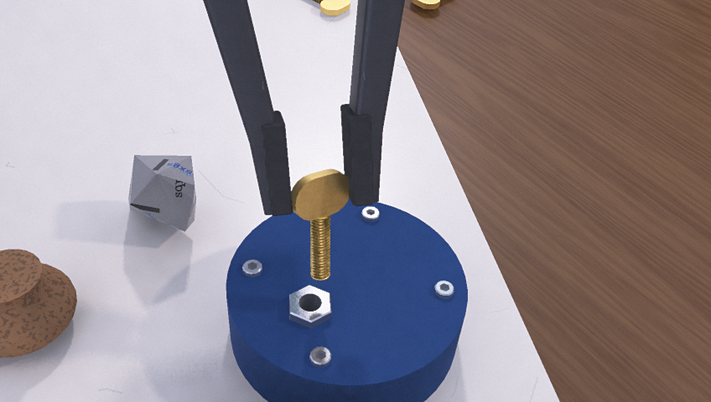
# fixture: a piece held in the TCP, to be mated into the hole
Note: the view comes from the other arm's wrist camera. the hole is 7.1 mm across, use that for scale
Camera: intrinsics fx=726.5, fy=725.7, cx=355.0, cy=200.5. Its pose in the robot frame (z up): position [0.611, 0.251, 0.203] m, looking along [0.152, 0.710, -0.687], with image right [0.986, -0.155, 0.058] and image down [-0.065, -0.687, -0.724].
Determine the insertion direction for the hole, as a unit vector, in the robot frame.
[0.00, 0.00, -1.00]
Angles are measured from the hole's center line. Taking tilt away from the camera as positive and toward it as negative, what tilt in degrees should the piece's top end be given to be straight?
-15°
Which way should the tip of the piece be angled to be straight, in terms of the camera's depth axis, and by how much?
Away from the camera, 15°
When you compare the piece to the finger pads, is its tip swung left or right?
Left
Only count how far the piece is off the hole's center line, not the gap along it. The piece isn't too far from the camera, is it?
Yes, it is.
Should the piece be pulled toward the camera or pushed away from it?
pulled
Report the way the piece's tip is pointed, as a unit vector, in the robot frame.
[-0.01, -0.26, -0.96]
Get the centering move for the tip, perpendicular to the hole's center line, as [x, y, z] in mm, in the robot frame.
[-3.1, -2.5, 0.0]
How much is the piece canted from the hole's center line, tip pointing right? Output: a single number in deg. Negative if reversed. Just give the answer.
2
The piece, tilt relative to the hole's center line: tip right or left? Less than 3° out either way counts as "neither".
neither
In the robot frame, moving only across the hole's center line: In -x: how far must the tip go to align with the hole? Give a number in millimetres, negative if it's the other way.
3
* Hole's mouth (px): (310, 302)
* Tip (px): (320, 275)
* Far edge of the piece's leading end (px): (320, 270)
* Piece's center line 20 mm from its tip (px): (320, 217)
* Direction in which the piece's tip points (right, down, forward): [-0.03, 0.88, 0.47]
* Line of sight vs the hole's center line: 38°
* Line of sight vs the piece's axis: 56°
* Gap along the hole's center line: 9 mm
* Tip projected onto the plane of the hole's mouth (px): (319, 295)
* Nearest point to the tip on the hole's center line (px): (310, 282)
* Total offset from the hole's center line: 4 mm
